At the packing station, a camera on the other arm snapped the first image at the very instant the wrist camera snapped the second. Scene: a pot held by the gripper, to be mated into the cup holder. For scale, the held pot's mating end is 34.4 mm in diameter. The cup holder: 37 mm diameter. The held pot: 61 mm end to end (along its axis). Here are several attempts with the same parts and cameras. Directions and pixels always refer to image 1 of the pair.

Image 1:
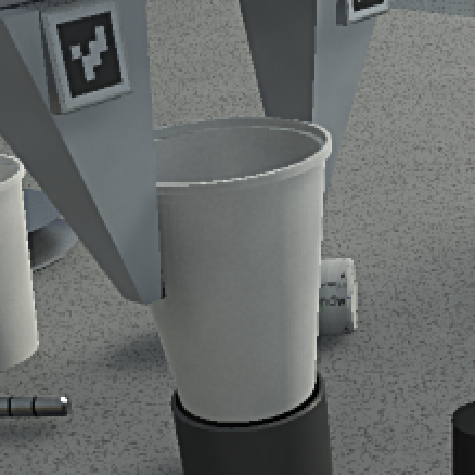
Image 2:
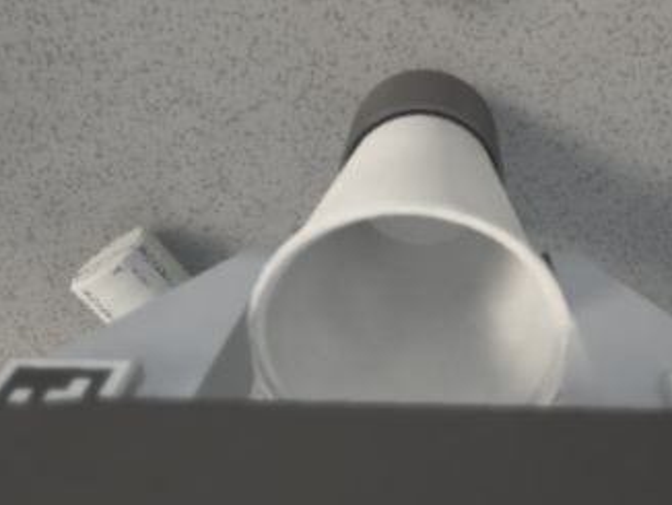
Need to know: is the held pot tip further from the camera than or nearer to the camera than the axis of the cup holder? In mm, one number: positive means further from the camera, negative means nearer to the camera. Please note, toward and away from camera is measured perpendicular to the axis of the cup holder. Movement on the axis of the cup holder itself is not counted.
0.0

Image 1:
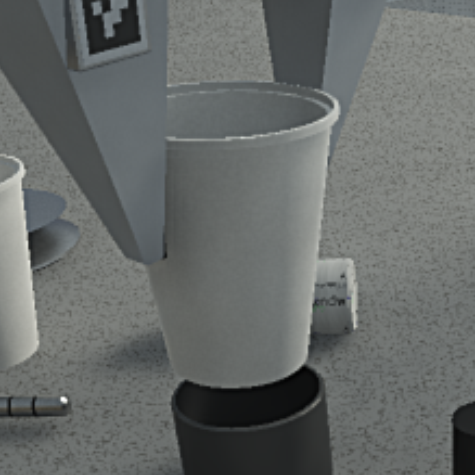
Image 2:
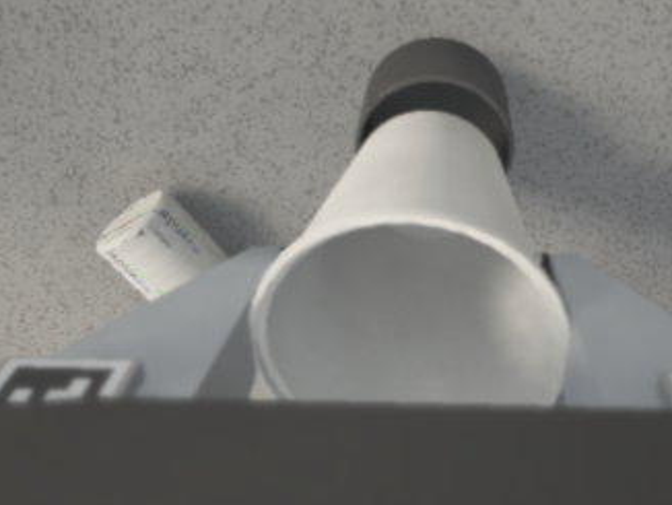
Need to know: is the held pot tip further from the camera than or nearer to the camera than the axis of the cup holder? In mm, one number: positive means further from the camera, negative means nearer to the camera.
+2.5

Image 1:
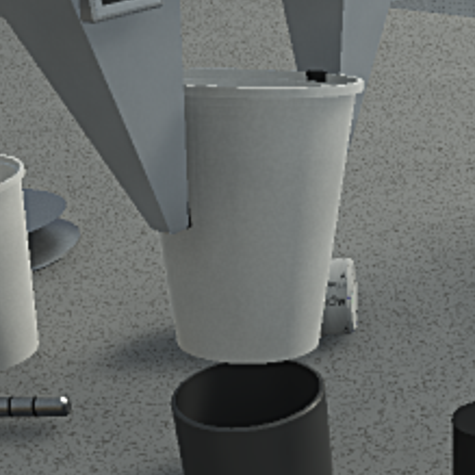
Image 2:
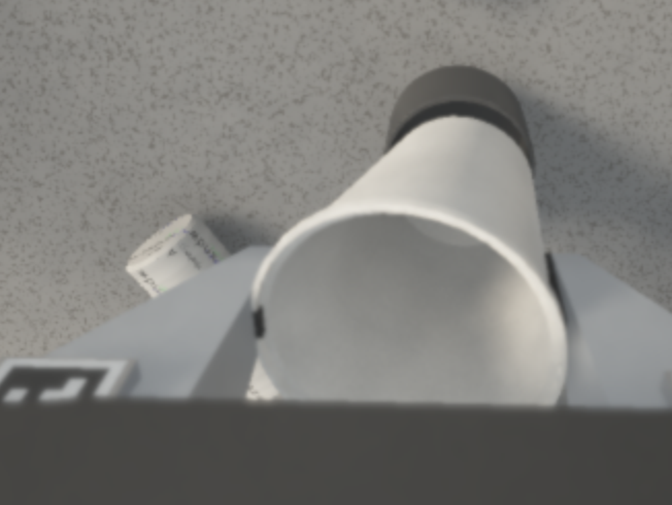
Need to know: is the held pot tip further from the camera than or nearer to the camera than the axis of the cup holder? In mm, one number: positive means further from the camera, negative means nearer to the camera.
-1.9

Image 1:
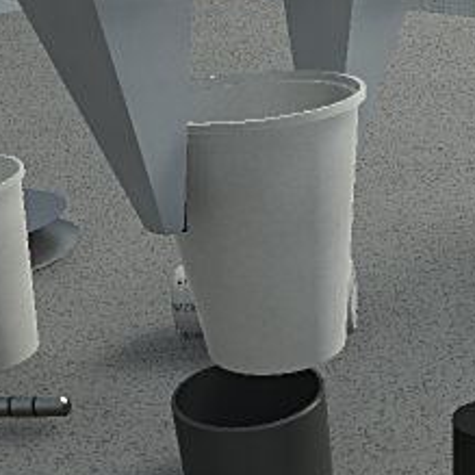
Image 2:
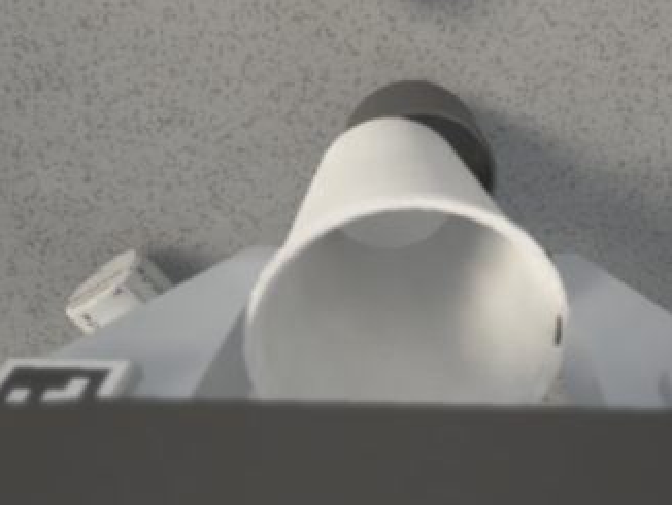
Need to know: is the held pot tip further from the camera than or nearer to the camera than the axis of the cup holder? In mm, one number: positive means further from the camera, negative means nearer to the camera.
+3.4

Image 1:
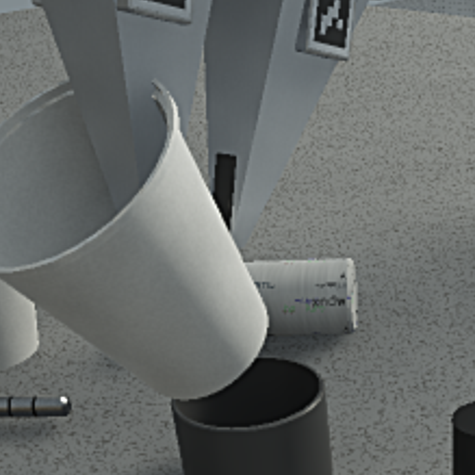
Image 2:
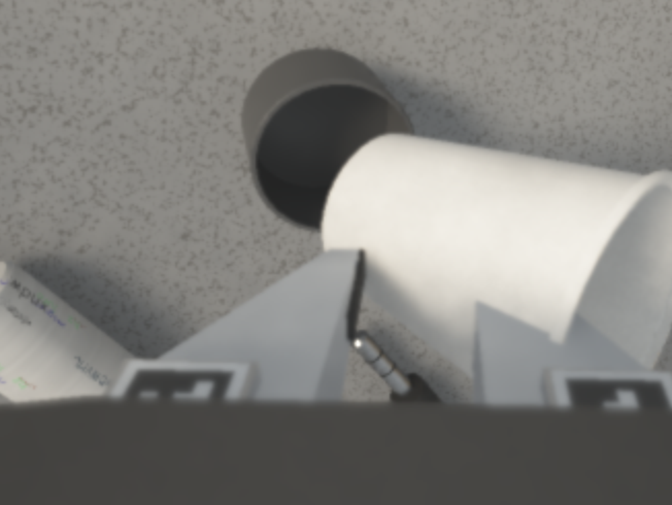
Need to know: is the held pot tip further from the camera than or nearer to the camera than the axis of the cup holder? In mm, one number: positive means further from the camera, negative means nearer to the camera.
-0.5

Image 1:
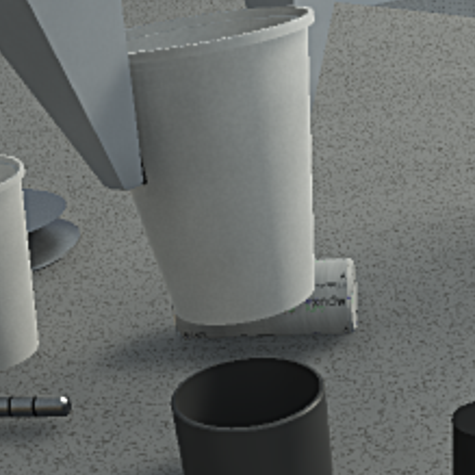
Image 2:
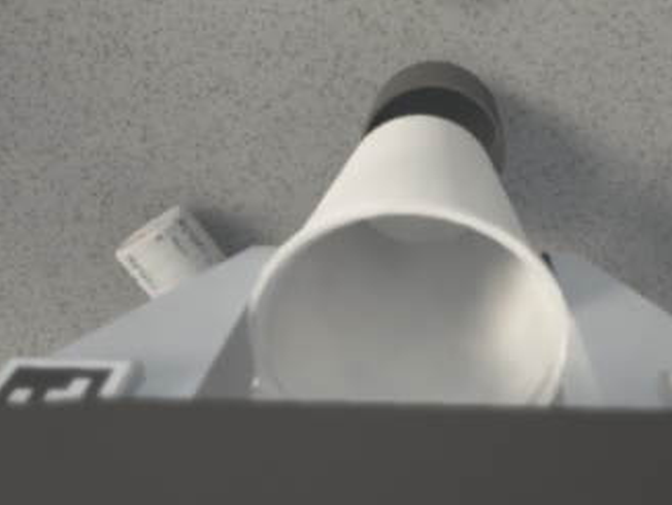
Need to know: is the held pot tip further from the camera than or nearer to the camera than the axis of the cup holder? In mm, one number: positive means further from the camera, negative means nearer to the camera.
+0.8
